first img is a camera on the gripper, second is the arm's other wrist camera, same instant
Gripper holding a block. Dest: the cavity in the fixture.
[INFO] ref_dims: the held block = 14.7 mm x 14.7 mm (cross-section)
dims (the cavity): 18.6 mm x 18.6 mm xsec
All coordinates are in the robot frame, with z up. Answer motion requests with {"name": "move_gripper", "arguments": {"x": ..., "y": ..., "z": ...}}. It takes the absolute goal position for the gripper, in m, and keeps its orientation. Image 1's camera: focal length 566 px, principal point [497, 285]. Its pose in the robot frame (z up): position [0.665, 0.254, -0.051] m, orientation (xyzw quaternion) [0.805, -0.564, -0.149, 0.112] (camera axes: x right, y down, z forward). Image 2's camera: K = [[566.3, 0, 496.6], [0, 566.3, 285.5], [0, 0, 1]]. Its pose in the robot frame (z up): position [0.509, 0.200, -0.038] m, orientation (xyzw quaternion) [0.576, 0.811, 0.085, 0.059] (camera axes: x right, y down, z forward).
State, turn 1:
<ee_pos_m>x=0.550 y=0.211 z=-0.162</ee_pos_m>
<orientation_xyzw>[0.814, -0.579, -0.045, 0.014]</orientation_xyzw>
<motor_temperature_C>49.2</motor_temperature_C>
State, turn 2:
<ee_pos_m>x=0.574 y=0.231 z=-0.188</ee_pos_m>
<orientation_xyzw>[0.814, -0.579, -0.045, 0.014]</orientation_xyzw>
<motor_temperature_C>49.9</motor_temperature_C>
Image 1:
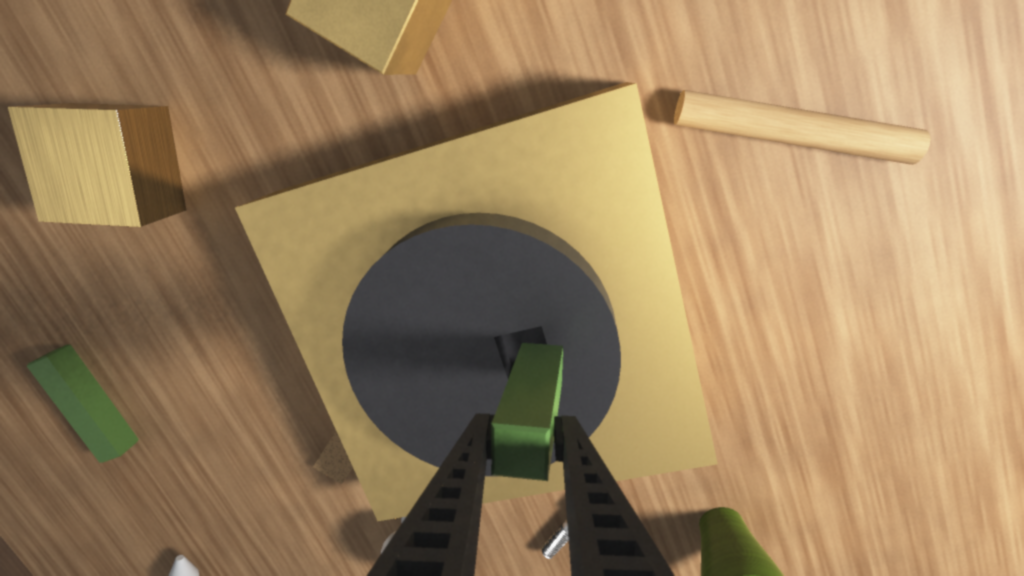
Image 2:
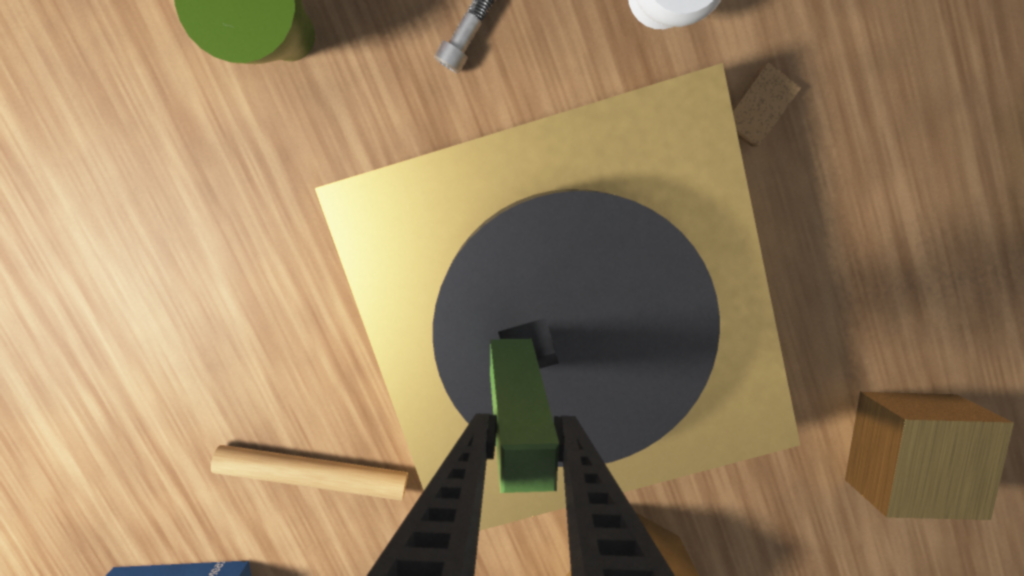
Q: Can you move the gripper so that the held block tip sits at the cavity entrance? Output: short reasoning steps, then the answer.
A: Now at x=0.574 y=0.231 z=-0.188
Move by x=-0.003 y=0.006 z=-0.008
x: 0.574 - 0.003 = 0.571
y: 0.231 + 0.006 = 0.237
z: -0.188 - 0.008 = -0.196
Answer: {"name": "move_gripper", "arguments": {"x": 0.571, "y": 0.237, "z": -0.196}}
